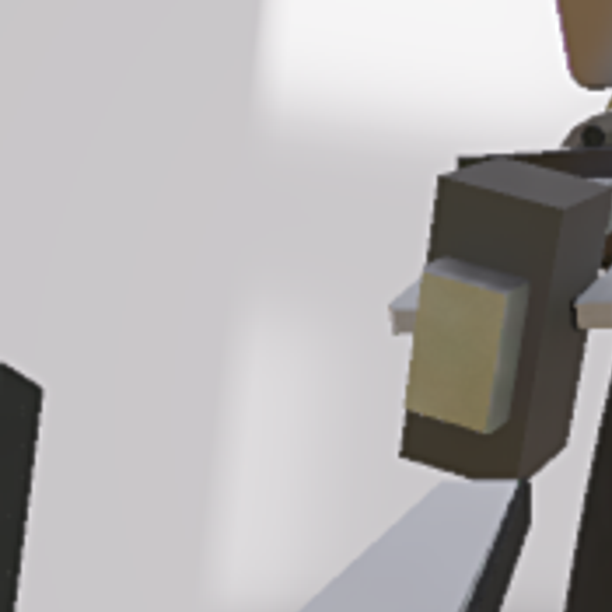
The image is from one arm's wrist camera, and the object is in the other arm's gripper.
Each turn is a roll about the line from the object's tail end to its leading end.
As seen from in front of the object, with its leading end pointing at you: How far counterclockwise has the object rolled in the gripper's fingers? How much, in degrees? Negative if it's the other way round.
-17
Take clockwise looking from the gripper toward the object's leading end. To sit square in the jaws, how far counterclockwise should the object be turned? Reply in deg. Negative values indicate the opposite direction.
-17
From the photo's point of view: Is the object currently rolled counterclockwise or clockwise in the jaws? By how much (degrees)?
Clockwise, 17°
